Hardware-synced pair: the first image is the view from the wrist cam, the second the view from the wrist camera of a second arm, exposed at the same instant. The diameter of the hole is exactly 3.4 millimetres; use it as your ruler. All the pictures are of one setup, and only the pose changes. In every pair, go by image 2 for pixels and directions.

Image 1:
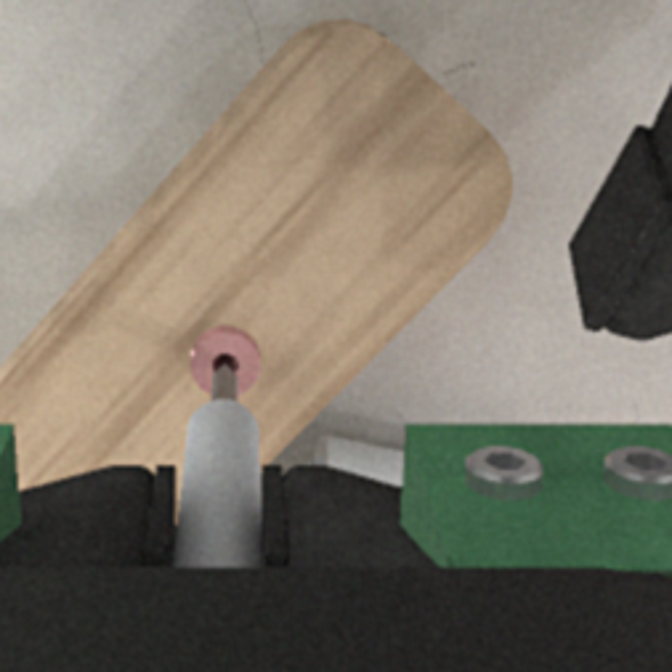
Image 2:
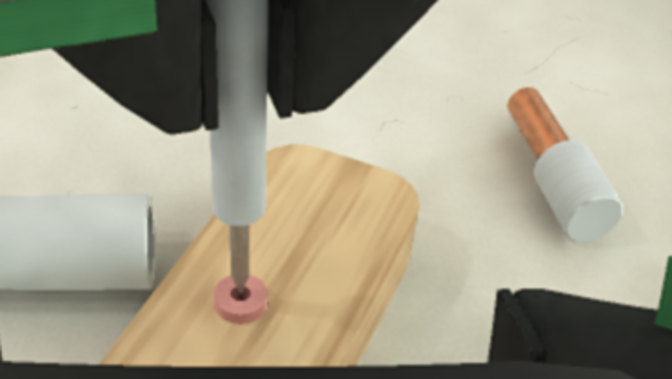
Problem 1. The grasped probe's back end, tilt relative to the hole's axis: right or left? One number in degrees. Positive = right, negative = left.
0
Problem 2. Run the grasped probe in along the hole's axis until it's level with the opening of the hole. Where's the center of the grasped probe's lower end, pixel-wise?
[240, 293]
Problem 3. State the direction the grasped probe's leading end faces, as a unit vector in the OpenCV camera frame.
[-0.01, 0.74, 0.68]

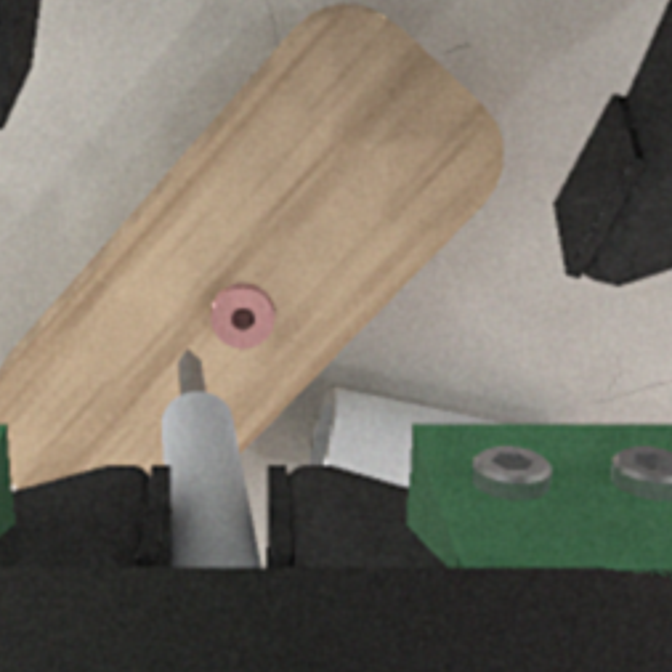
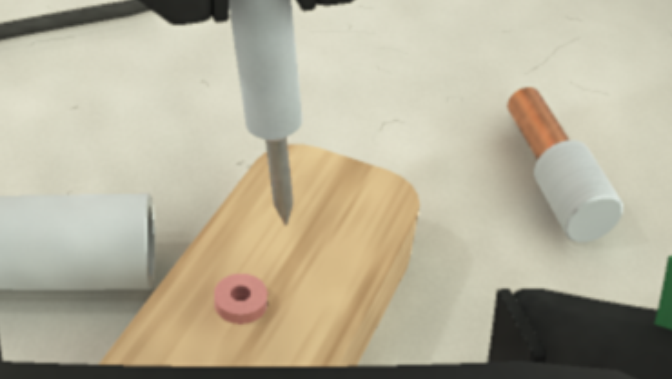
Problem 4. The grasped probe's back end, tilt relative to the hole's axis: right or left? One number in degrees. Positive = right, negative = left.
-6
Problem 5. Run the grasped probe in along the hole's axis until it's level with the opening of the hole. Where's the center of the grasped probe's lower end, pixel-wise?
[283, 291]
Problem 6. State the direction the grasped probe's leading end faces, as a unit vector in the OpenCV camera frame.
[0.10, 0.75, 0.65]
